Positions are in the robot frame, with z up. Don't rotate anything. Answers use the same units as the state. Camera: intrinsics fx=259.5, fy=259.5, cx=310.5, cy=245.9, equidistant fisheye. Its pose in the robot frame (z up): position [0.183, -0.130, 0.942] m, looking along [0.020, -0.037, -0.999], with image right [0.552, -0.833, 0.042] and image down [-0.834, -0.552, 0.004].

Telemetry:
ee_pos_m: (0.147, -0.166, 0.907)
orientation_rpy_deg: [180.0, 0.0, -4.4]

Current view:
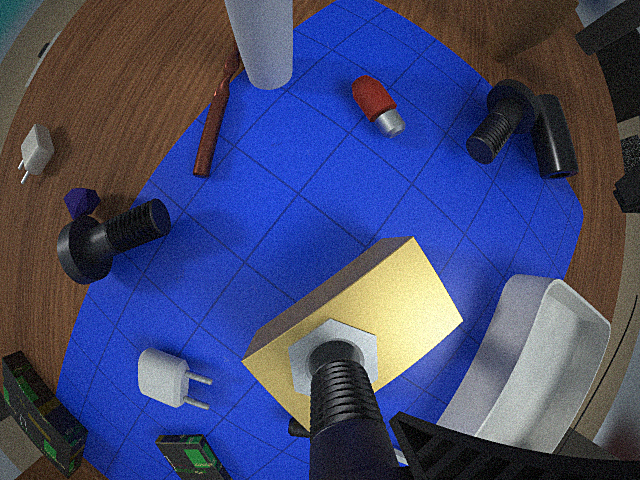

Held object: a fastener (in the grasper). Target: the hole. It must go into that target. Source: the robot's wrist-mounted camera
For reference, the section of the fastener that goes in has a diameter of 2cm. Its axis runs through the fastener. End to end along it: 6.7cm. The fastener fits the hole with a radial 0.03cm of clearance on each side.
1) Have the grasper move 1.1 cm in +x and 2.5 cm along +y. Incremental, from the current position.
(0.011, 0.025, 0.000)
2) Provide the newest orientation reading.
[180.0, 0.0, -4.4]
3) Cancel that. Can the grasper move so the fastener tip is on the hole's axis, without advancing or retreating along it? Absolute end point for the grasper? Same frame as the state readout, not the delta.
(0.147, -0.166, 0.907)
